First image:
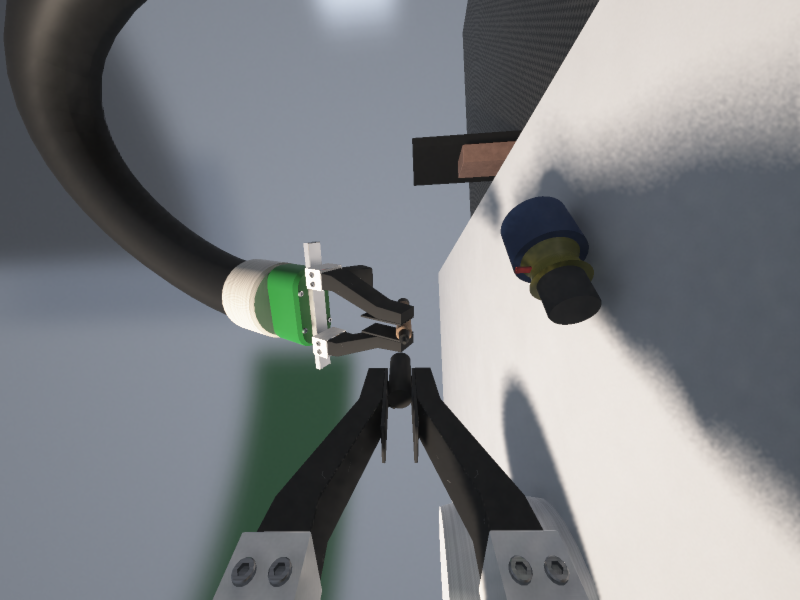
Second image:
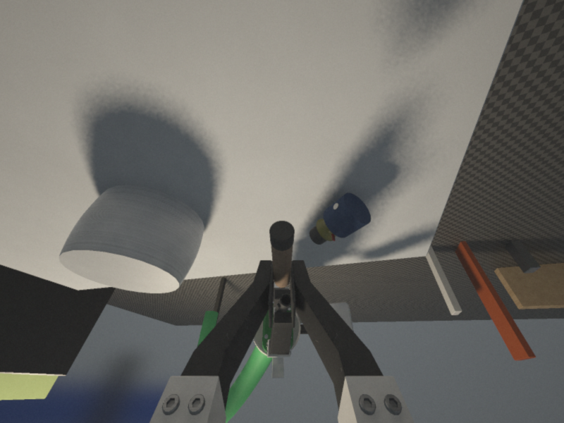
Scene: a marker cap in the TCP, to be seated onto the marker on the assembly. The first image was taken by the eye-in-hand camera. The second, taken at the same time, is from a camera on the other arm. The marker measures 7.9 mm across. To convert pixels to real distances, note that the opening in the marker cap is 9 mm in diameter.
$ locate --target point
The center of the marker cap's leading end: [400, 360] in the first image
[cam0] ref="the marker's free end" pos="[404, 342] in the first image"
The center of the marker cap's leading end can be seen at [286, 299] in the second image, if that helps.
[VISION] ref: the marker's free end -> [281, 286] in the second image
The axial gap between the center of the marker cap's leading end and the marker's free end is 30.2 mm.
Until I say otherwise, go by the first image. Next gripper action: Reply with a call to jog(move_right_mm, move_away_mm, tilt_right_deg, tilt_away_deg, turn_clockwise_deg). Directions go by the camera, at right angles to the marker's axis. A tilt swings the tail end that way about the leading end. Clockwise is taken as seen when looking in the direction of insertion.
jog(2.6, 3.9, 1, -7, 0)
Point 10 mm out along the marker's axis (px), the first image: [404, 349]
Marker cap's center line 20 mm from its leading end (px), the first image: [399, 384]
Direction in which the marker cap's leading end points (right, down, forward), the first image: [0.02, -0.42, 0.91]
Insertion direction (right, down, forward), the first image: [0.00, -0.31, 0.95]
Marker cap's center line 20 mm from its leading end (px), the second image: [283, 305]
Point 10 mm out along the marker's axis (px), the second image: [281, 289]
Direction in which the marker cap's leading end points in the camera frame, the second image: [0.12, -0.61, -0.78]
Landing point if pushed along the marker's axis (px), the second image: [286, 289]
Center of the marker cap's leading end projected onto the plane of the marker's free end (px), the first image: [400, 337]
